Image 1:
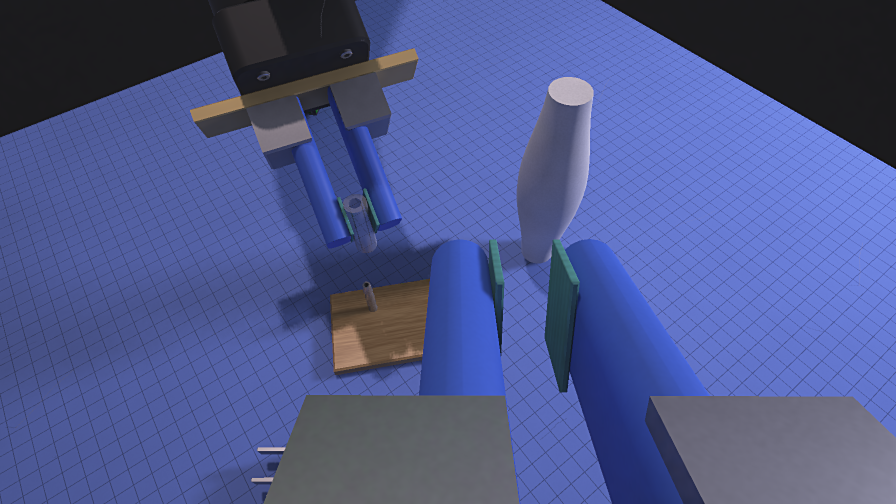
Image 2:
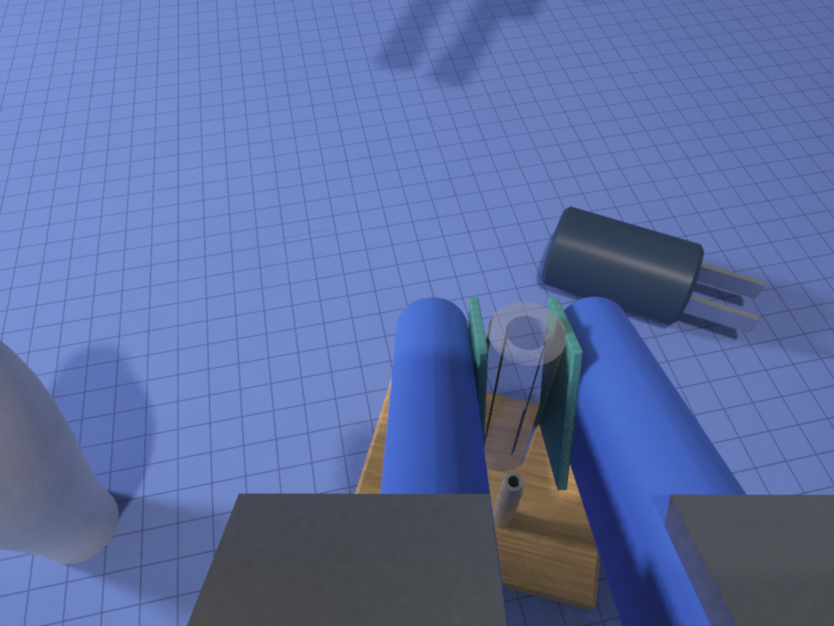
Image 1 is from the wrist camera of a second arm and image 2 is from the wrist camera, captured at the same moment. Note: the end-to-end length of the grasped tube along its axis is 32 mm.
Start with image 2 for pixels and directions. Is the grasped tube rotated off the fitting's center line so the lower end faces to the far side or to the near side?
Near side

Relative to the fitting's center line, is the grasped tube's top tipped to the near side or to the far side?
Far side

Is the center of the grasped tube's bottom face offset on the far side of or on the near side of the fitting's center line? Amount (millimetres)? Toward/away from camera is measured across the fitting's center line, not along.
Near side, 5 mm

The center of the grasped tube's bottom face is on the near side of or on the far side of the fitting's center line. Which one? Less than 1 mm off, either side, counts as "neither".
Near side

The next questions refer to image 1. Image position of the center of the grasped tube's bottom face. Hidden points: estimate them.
x=366, y=244

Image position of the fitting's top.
x=366, y=284

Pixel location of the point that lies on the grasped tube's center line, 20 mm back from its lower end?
x=359, y=219

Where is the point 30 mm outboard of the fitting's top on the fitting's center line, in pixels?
x=356, y=250

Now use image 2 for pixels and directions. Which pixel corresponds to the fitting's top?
x=513, y=481

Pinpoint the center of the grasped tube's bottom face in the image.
x=499, y=443

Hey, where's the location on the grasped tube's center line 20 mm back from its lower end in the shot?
x=515, y=380

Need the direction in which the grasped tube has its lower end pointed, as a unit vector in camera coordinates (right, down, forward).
[-0.01, 0.61, 0.79]

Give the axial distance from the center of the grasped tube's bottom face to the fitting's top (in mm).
27 mm

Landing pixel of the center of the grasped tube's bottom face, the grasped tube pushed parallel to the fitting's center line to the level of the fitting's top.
x=487, y=498

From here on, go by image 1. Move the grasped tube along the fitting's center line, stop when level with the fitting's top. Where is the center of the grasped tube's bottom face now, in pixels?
x=374, y=275
